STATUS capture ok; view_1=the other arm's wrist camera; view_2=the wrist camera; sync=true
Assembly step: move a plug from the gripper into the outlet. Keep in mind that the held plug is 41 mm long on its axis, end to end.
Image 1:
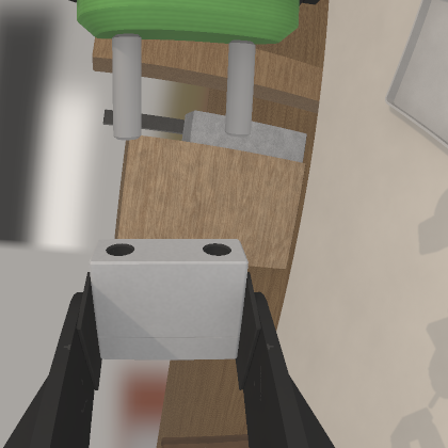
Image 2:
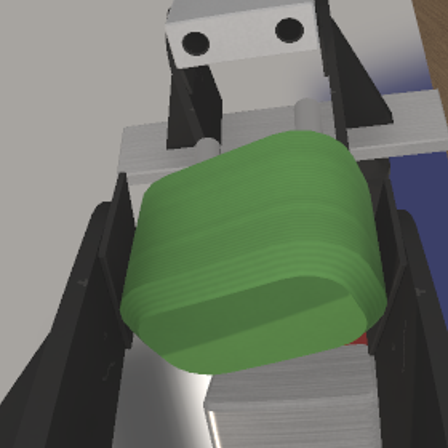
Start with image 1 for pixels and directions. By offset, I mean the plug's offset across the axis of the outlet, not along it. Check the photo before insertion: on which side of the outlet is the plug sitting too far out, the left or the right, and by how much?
The right, 2.8 mm

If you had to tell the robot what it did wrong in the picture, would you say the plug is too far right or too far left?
I'd say it's too far right.

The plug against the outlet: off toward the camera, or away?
toward the camera
